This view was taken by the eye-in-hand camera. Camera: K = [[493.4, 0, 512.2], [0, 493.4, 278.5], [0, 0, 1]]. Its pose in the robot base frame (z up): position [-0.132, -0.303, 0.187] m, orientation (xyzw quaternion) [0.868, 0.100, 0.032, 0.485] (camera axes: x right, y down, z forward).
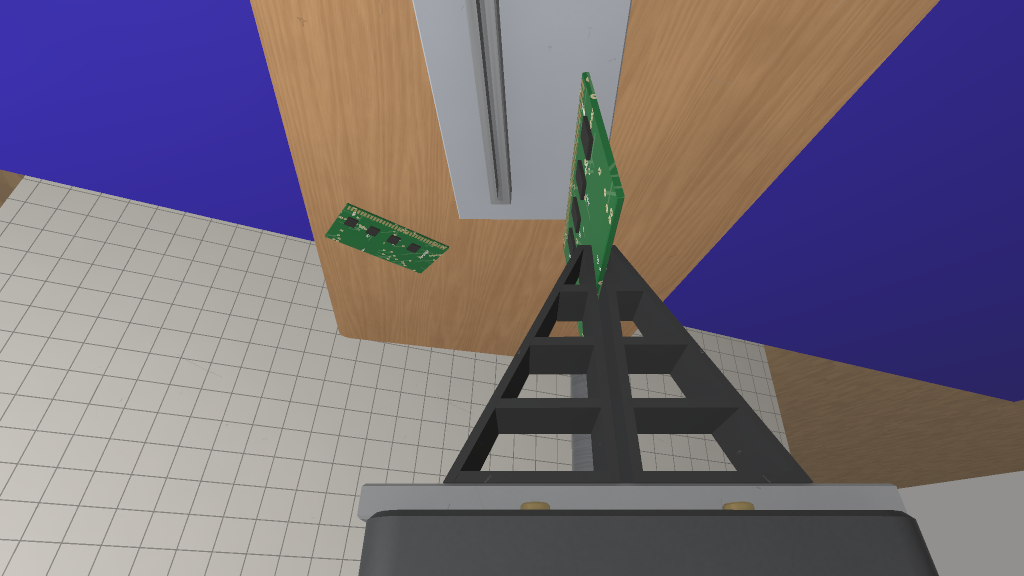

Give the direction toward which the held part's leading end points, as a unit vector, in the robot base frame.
[-0.13, -0.04, -0.99]

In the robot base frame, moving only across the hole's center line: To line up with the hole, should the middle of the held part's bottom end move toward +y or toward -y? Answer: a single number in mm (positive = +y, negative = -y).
10.2

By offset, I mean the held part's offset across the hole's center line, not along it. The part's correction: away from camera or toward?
Toward the camera.

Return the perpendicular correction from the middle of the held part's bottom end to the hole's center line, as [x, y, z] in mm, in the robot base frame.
[-26.6, 10.2, 0.0]

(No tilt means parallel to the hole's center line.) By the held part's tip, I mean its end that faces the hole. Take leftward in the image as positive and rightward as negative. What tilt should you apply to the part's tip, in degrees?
-8°

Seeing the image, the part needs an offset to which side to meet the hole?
The left

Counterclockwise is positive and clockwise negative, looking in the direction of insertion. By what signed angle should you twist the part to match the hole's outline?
+2°
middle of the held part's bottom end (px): (573, 174)
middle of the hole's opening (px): (492, 118)
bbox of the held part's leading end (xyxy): [562, 76, 588, 241]
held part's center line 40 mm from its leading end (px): (598, 288)
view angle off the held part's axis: 47°
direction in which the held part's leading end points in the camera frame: [-0.09, -0.84, 0.54]
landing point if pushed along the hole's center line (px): (572, 161)
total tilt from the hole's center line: 8°
